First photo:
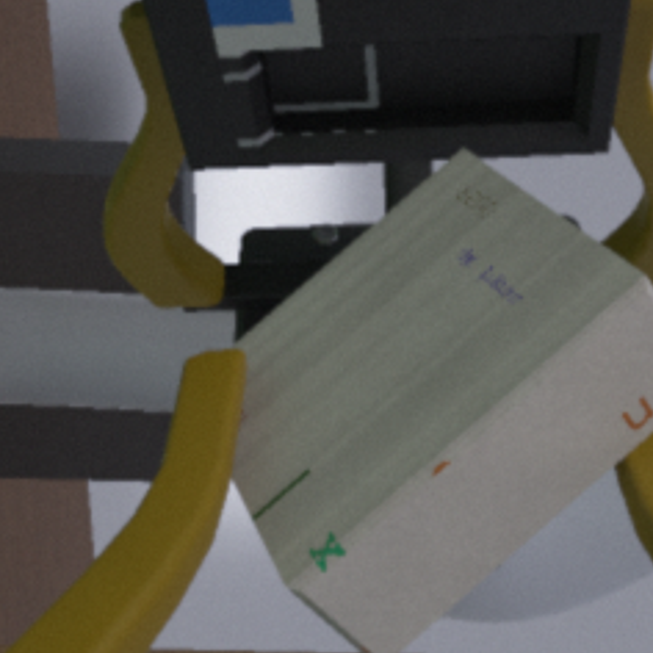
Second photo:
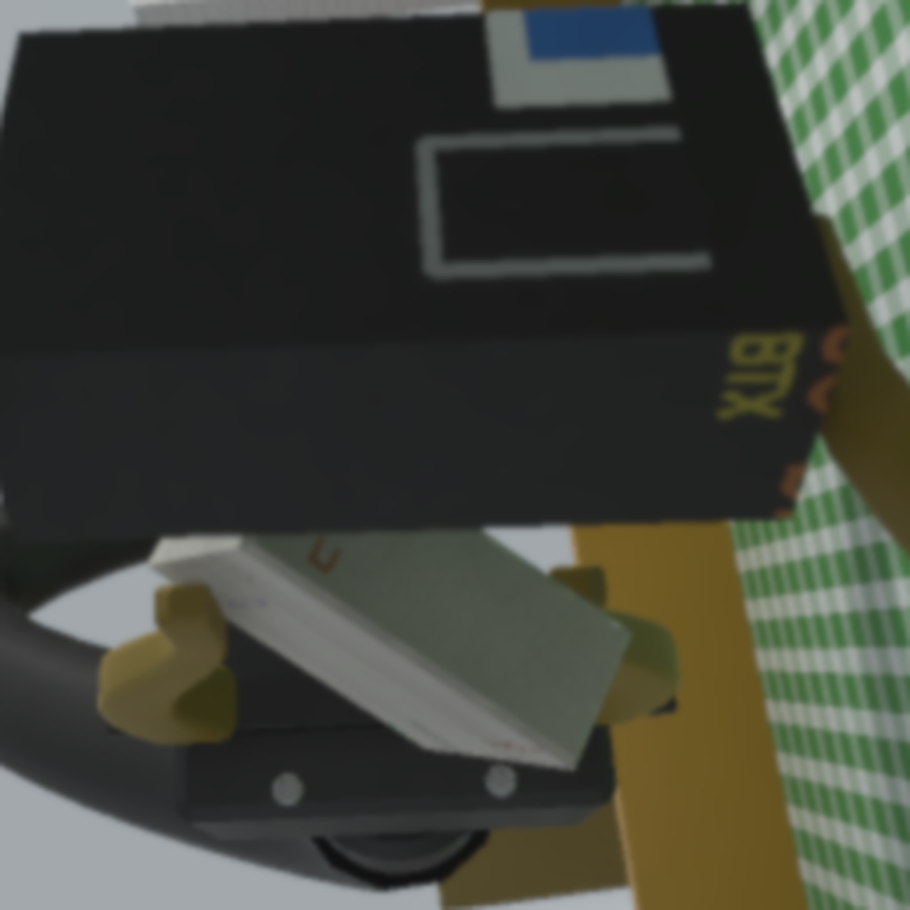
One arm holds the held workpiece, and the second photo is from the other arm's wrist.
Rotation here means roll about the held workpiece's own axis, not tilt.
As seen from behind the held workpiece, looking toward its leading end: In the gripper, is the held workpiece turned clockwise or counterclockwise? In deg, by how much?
33° counterclockwise

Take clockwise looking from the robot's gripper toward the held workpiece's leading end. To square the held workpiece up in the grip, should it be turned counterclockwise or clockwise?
Clockwise

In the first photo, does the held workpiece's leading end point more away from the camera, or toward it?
Away

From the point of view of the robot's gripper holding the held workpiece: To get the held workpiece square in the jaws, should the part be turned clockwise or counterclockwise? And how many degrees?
33° clockwise
